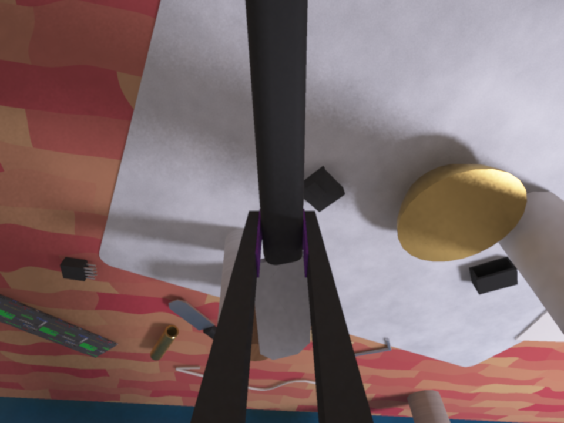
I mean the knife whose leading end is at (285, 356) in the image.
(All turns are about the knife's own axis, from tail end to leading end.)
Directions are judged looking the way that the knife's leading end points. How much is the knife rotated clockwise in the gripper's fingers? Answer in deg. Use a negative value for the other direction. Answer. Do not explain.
-13.3
